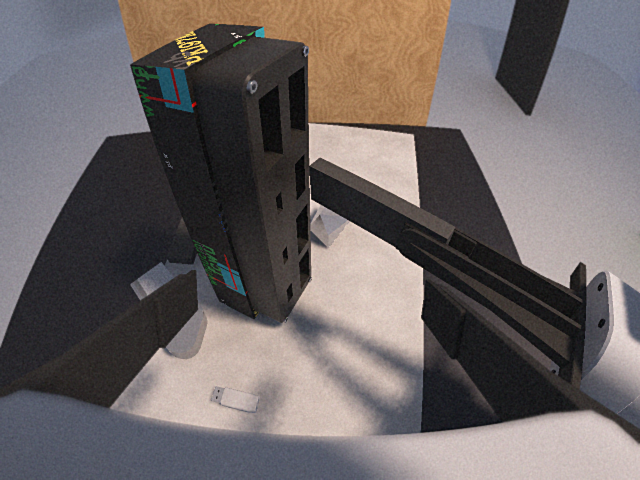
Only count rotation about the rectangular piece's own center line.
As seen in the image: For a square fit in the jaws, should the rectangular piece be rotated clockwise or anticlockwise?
Clockwise
